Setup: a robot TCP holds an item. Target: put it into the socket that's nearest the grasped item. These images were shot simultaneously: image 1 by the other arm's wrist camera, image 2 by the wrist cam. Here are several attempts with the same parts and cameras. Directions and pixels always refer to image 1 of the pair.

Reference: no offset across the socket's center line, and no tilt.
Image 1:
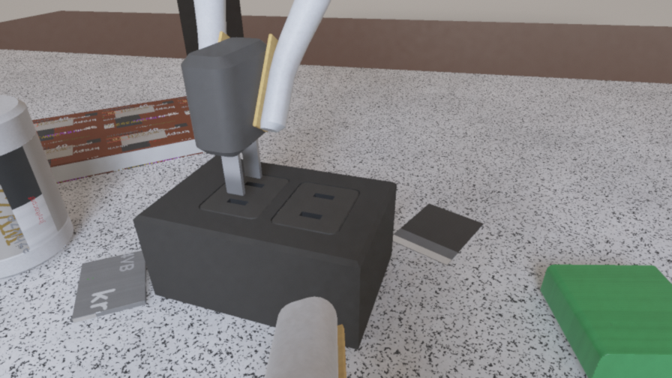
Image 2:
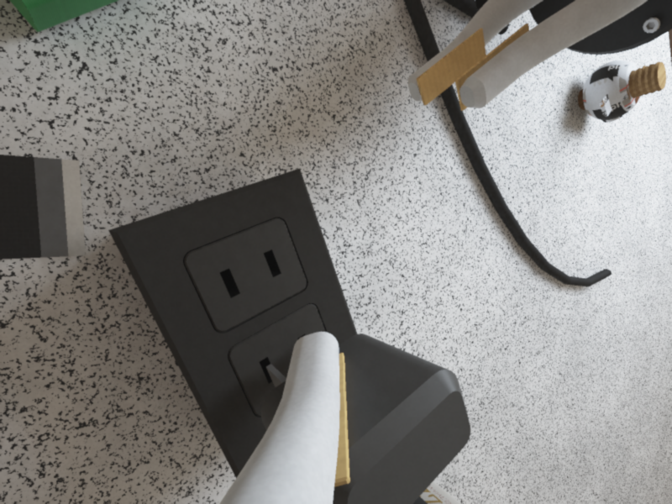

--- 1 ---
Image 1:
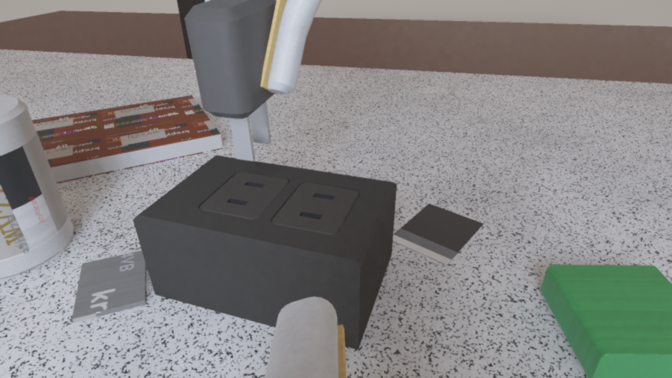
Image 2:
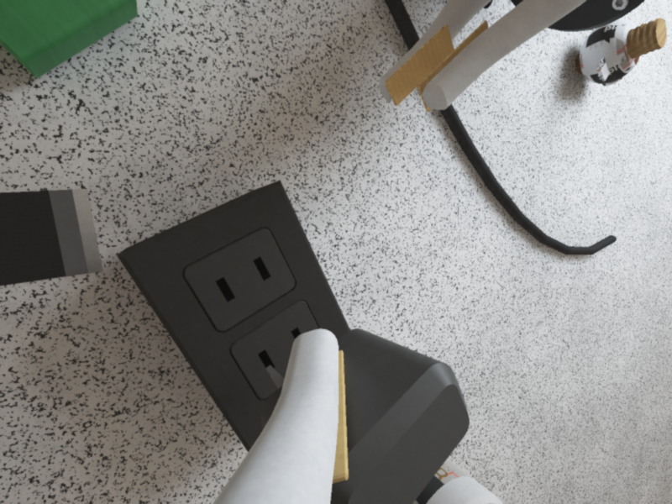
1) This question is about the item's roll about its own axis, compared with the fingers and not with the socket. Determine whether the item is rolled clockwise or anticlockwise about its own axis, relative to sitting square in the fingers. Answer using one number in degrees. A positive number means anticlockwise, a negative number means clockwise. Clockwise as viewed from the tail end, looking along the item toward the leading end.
7

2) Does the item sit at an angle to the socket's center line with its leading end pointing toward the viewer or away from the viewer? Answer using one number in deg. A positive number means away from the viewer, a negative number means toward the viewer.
2

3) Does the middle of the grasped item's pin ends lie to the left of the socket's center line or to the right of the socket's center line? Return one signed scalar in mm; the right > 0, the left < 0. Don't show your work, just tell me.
5

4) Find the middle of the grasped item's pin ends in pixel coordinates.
(254, 151)

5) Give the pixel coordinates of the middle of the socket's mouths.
(246, 193)

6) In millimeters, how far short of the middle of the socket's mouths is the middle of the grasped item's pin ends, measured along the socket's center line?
17 mm
